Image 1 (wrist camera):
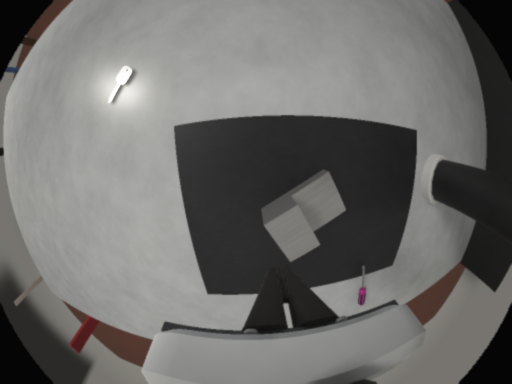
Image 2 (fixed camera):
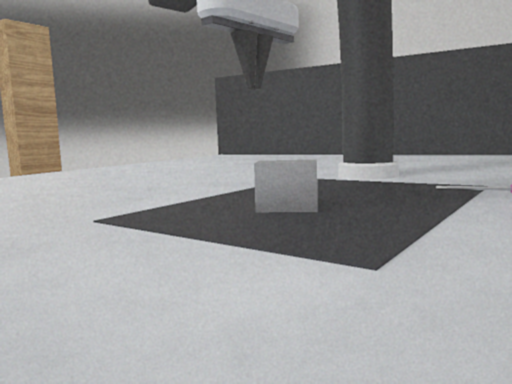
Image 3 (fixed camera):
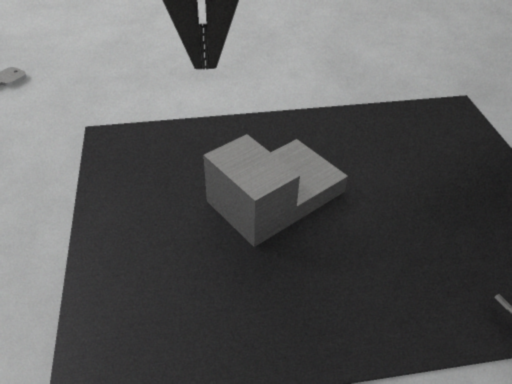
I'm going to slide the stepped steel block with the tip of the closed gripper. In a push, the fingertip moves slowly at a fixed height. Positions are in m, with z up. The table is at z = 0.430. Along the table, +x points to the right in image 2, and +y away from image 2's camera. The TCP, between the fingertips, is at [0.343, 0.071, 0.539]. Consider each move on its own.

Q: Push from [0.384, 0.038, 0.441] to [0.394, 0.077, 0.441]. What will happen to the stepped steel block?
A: It slides, and turns counterclockwise by about 30° (seen from above).

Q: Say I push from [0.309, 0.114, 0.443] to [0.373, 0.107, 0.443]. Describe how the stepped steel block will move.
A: It slides, and turns clockwise by about 20° (seen from above).

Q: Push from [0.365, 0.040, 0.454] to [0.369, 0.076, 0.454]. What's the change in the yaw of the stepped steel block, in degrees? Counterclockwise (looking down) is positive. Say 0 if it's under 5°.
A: 0
